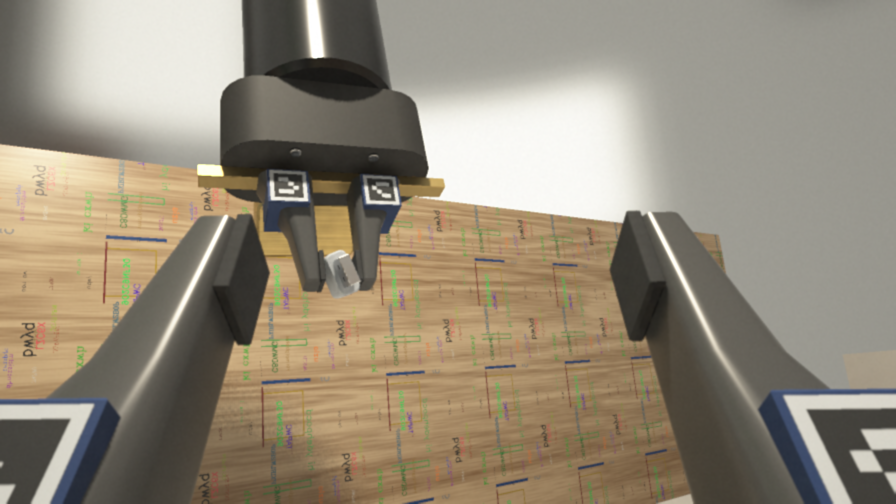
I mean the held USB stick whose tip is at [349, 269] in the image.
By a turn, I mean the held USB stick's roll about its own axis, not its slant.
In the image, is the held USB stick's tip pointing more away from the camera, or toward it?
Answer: Toward

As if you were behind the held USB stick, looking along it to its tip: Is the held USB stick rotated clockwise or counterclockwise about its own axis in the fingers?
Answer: Clockwise
